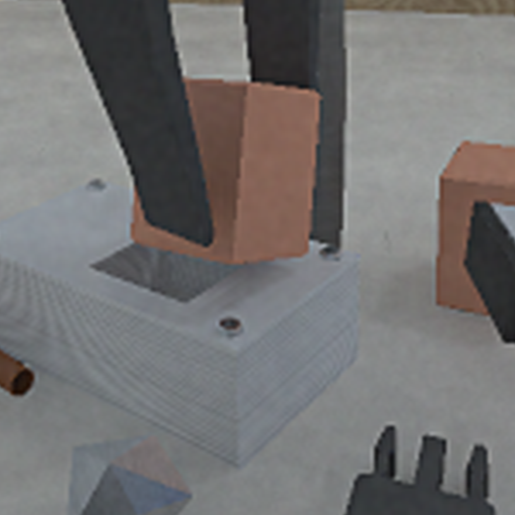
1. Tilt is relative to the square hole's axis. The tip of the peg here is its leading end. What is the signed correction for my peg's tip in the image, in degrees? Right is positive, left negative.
7°
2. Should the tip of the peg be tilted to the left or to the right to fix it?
The tip should be tilted to the right.
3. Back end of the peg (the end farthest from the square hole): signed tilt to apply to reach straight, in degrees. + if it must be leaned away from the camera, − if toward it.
-17°
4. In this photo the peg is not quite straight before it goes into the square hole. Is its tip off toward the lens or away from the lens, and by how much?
Toward the lens, 17°
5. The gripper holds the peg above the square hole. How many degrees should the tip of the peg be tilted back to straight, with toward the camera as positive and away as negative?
-17°
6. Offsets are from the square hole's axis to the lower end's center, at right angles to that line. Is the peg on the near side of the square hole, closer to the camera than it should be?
Yes
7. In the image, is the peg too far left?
No
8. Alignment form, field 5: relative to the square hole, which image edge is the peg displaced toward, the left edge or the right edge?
Right edge
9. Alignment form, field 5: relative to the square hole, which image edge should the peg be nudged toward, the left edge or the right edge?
Left edge
